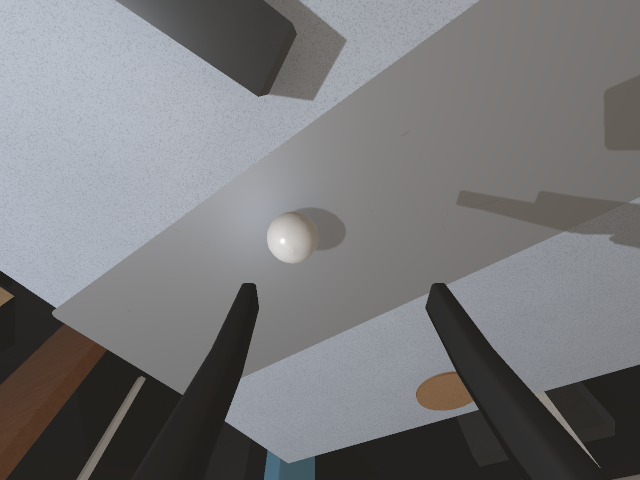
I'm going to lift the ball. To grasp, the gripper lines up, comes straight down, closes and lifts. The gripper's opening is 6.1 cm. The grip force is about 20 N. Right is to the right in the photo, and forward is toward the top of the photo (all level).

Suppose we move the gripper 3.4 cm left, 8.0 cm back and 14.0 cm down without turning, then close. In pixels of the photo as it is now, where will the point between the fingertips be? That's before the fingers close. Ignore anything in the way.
[291, 259]

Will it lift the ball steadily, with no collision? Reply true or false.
false
